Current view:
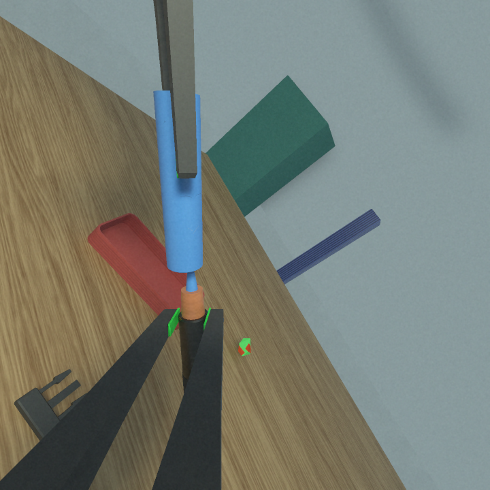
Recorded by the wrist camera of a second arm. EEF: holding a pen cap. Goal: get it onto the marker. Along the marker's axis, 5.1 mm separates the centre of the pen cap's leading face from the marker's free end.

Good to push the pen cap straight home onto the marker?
No. Swing the pen cap's back end 8° farther from the camera, pivoting on its leading end. Move the pen cap 2.0 mm right and 4.3 mm farther from the camera. Then slide it straight on.
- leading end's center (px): [185, 264]
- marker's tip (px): [190, 272]
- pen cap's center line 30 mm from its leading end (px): [181, 187]
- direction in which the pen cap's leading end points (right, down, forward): [-0.05, 0.92, 0.39]
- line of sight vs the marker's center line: 68°
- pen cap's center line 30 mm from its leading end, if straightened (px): [179, 185]
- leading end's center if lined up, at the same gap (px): [190, 260]
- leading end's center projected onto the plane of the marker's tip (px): [186, 276]
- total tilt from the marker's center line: 8°
